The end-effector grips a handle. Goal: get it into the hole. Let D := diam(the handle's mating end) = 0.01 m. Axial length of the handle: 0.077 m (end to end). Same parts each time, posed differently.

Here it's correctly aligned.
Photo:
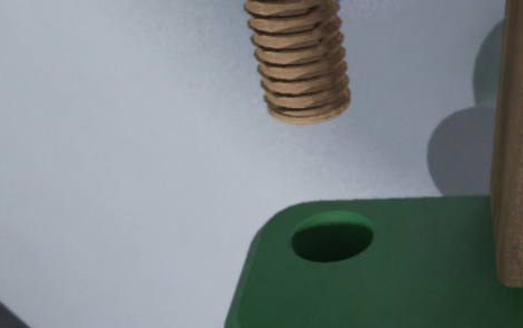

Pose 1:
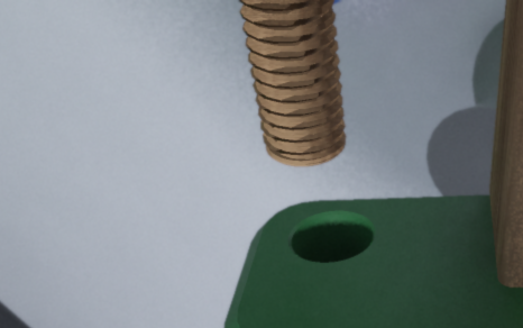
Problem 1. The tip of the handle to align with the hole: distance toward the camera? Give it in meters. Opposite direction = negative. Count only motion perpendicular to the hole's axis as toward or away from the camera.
+0.001
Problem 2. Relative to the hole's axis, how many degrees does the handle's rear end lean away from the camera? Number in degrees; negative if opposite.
-3
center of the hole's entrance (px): [331, 235]
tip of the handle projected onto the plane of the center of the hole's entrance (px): [322, 232]

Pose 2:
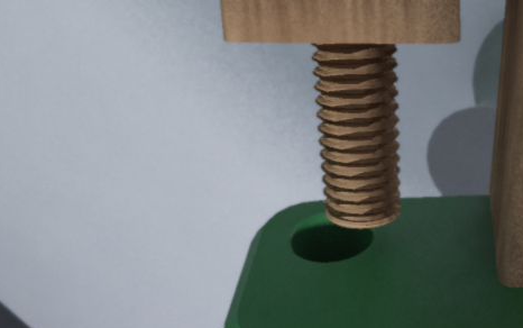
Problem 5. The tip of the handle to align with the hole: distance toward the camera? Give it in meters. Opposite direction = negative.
-0.001
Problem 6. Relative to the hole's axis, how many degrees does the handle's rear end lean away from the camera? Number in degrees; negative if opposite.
+10
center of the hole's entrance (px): [331, 235]
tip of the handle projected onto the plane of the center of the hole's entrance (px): [365, 234]

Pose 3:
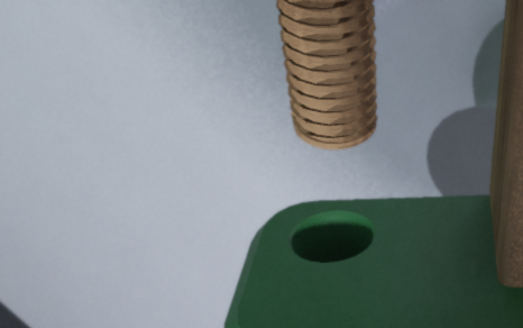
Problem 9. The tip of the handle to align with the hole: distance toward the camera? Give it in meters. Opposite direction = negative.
-0.001
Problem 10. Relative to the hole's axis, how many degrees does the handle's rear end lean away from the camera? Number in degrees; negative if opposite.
-9
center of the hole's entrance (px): [331, 235]
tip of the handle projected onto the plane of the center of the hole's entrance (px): [351, 235]
